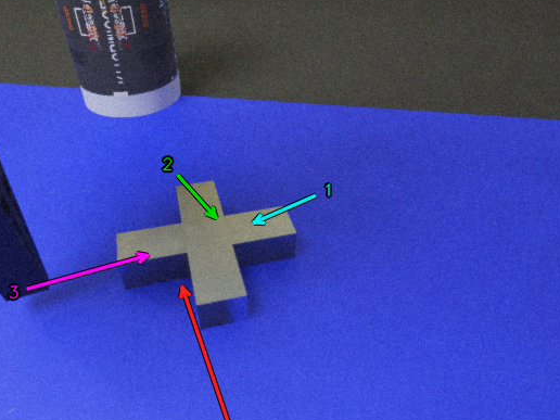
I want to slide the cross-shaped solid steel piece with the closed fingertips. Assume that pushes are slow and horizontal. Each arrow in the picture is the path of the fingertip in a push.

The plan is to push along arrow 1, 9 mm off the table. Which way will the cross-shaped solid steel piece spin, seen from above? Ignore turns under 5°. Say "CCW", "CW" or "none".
CW
